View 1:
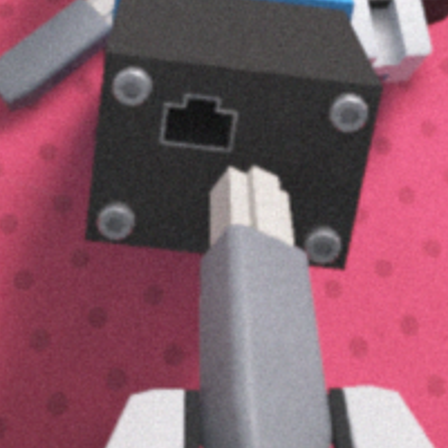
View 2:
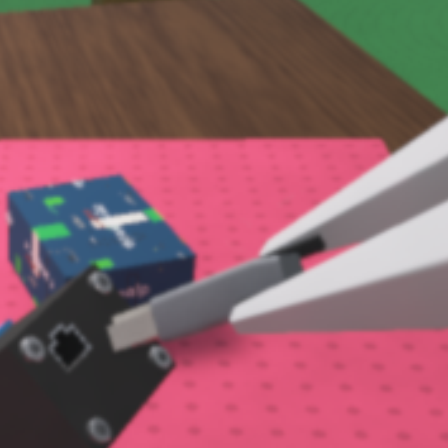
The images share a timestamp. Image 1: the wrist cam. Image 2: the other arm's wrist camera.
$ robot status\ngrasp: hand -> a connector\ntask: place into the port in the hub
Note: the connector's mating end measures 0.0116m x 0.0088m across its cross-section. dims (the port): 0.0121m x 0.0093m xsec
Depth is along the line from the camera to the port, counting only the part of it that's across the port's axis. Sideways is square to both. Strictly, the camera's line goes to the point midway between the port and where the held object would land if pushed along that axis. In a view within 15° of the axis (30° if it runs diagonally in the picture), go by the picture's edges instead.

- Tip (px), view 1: [248, 192]
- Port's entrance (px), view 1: [198, 127]
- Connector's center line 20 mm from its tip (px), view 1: [255, 283]
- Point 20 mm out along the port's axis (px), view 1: [198, 186]
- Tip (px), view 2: [123, 336]
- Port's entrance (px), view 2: [70, 348]
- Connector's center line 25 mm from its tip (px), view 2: [201, 307]
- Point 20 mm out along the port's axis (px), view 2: [120, 314]
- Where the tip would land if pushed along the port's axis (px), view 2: [102, 350]
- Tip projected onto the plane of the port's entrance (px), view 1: [245, 167]
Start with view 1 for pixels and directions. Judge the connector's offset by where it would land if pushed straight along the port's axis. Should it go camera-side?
Yes.
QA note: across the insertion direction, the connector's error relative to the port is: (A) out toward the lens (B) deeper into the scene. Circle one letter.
B
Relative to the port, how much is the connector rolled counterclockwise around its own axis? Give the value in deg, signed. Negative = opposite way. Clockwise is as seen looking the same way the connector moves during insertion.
-22
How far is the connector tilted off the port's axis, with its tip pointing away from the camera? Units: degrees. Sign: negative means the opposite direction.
-11
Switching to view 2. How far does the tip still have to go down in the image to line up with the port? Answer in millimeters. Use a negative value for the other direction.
-5.2
